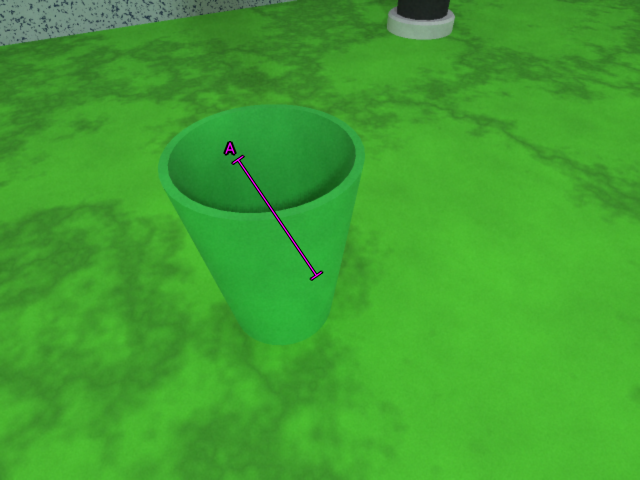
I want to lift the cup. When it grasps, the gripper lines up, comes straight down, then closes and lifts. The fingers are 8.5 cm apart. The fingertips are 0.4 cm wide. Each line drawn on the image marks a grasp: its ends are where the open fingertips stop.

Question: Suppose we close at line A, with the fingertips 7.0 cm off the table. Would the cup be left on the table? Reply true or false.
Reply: false

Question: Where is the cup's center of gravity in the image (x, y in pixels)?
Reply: (275, 244)
